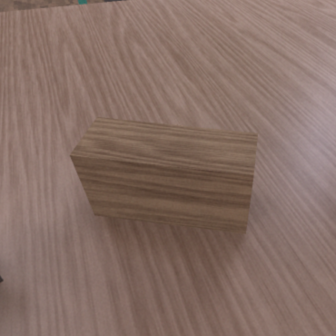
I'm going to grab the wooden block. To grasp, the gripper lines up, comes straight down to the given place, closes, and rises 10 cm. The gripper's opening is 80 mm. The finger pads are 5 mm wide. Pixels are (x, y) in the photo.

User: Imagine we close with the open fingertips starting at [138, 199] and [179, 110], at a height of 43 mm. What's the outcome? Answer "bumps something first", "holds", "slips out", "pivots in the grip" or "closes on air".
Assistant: holds
